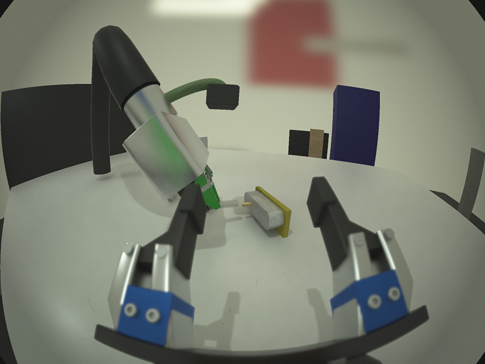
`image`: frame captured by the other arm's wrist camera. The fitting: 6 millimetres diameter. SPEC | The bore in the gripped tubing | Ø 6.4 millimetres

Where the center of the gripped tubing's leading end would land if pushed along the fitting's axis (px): (242, 202)
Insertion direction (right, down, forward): [0.94, -0.09, 0.31]
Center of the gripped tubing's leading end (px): (237, 203)
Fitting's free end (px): (242, 205)
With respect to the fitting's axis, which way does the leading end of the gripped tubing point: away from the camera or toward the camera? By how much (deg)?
Hard to tell from this view: probably between 0° and 36° away. I'd look again from closer, or from another side.
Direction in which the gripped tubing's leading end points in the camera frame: [0.89, -0.04, 0.46]
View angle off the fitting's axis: 72°
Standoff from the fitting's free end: 8.0 mm
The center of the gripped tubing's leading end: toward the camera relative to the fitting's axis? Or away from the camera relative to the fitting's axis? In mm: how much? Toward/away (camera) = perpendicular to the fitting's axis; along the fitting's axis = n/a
Hard to tell from this view: somewhere between 14.0 mm toward and 5.0 mm away. I'd look again from closer, or from another side.
